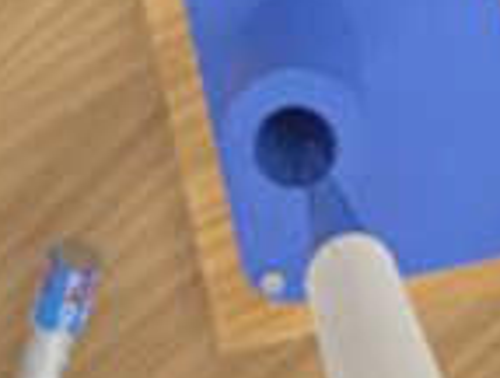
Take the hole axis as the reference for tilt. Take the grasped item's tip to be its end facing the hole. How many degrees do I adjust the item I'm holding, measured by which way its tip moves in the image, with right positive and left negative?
8°
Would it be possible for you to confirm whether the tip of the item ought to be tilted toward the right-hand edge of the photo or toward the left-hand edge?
It ought to be tilted toward the right-hand edge.
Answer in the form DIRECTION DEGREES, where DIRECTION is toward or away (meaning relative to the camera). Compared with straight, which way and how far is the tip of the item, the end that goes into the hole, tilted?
away 2
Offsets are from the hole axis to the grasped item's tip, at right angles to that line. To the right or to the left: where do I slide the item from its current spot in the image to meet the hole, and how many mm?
To the left, 2 mm
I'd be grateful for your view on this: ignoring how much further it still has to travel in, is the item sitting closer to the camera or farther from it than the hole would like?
closer
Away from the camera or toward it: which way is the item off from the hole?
toward
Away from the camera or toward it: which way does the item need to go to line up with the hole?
away
